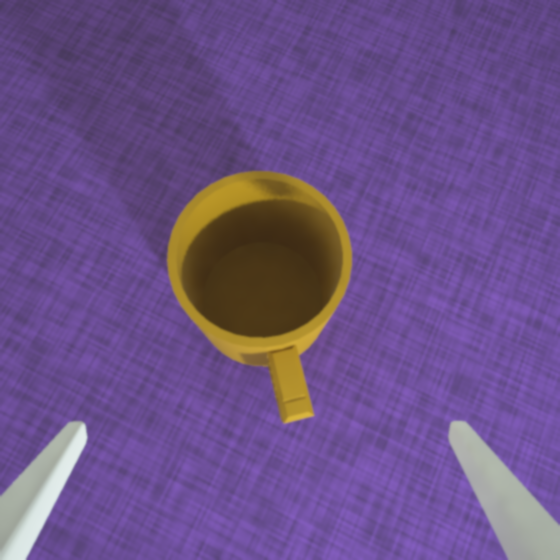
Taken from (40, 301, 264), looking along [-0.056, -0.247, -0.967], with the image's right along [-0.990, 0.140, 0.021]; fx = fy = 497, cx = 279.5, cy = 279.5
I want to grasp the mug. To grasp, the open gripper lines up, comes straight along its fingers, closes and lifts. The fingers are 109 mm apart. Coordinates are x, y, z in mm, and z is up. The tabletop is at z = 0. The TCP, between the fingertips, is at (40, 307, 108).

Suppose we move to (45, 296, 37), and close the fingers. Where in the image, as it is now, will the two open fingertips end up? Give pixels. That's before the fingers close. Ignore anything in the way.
(131, 401) and (377, 401)

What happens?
It's held firmly, and lifts cleanly.

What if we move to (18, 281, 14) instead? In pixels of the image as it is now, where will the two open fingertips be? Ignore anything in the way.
(197, 362) and (415, 363)

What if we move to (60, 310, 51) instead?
(87, 439) and (354, 438)

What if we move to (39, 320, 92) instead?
(108, 470) and (445, 469)

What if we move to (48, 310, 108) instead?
(59, 445) and (426, 444)
